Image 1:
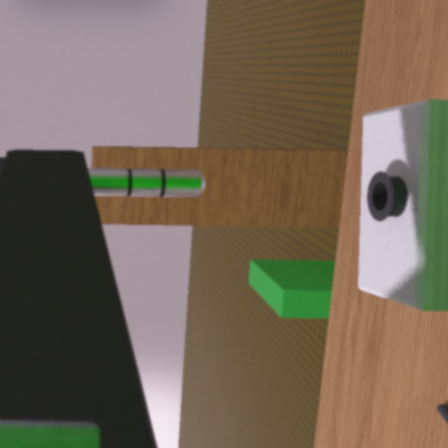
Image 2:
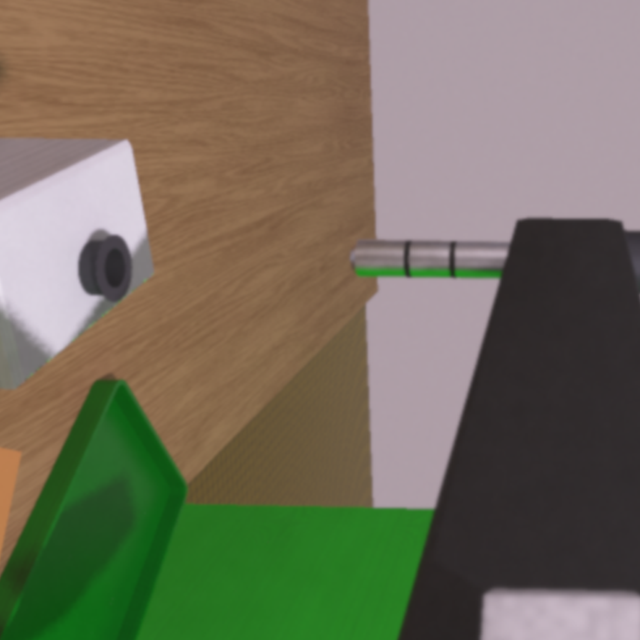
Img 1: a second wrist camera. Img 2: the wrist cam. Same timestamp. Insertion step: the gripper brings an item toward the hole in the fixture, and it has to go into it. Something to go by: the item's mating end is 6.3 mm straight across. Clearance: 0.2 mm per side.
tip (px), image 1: (202, 183)
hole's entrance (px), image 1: (379, 196)
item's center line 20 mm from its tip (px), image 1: (115, 182)
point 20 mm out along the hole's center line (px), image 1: (291, 195)
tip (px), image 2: (353, 257)
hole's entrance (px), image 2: (114, 268)
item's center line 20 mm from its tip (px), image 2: (472, 259)
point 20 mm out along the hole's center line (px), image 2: (233, 270)
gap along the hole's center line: 39.6 mm
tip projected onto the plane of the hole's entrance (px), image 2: (119, 254)
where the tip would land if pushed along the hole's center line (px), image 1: (376, 185)
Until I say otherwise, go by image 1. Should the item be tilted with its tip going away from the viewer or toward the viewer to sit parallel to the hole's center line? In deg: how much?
0.0°
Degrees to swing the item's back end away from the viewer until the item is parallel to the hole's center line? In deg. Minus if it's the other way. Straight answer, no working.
0.0
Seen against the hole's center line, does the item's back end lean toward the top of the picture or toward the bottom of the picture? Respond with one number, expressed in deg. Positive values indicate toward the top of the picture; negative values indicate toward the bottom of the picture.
0.0
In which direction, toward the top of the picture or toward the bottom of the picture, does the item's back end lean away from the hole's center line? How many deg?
0.0°
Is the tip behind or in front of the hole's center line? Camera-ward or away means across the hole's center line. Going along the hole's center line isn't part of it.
behind
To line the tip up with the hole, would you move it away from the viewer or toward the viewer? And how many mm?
toward, 1.6 mm
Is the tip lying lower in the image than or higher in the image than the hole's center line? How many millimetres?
higher, 2.3 mm
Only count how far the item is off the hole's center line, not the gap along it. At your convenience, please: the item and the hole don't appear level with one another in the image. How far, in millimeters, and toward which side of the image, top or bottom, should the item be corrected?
Toward the bottom, 2.3 mm
